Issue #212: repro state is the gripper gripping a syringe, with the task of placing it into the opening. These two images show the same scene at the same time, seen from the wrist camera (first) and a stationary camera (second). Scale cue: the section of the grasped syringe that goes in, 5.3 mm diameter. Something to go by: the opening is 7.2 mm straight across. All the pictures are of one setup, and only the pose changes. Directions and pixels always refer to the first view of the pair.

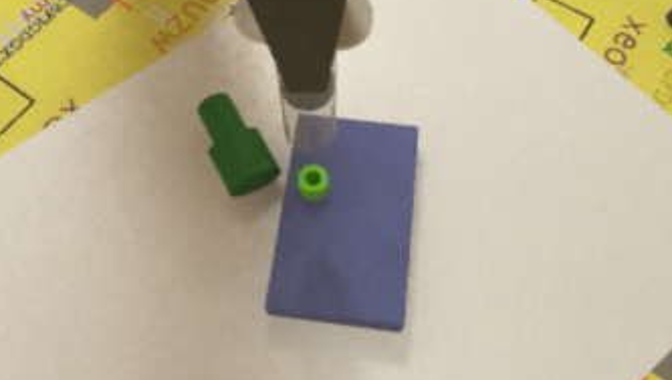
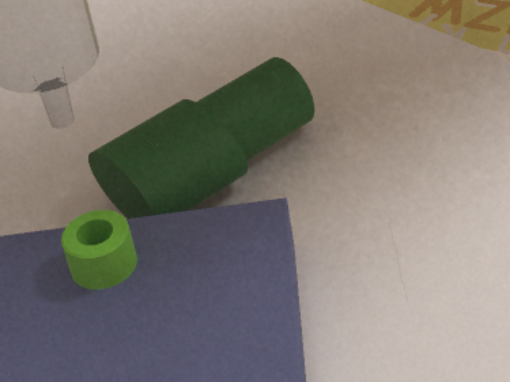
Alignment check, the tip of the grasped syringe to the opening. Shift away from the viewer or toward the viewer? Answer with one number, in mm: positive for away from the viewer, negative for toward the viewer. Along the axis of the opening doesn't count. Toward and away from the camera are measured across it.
0.0

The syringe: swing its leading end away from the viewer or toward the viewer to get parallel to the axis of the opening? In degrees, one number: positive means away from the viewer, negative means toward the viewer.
0
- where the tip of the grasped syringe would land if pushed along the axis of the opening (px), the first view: x=313, y=178
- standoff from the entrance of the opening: 29.1 mm

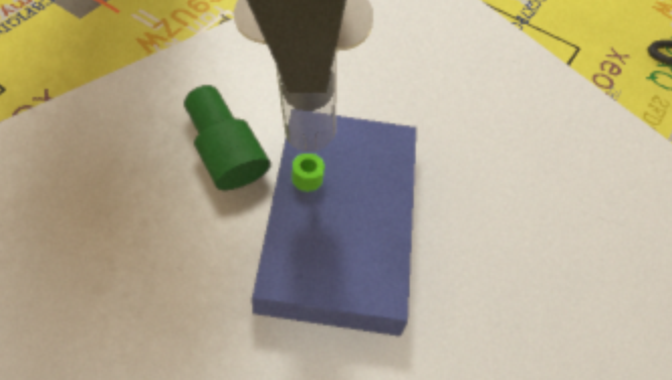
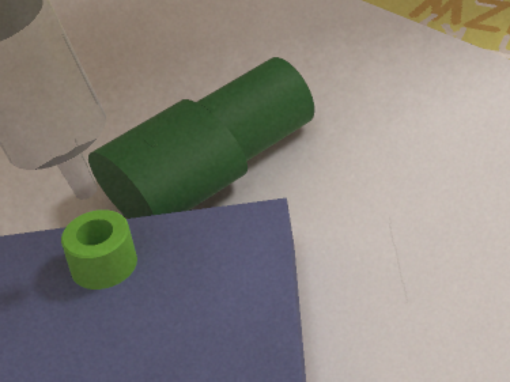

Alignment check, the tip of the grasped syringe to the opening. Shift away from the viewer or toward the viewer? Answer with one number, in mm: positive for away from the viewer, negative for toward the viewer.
-0.8

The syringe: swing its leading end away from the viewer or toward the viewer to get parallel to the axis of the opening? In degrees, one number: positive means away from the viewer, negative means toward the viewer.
-10
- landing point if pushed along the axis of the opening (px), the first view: x=309, y=164
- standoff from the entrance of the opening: 11.2 mm

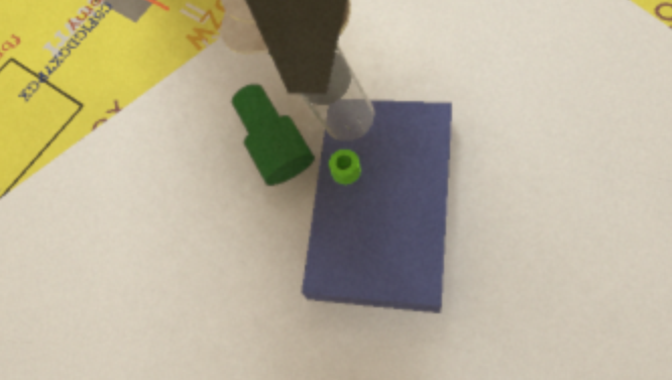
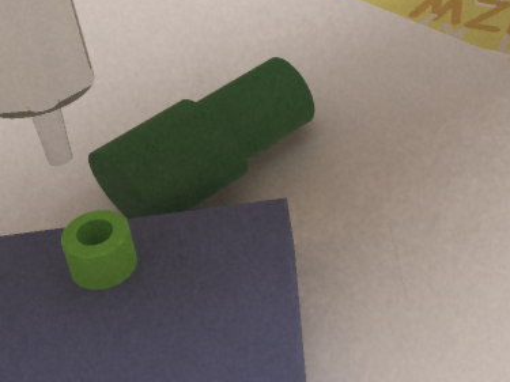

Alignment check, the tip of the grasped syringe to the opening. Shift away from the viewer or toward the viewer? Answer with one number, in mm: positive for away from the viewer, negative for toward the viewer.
2.9
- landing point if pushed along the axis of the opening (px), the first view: x=365, y=163
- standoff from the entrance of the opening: 28.2 mm
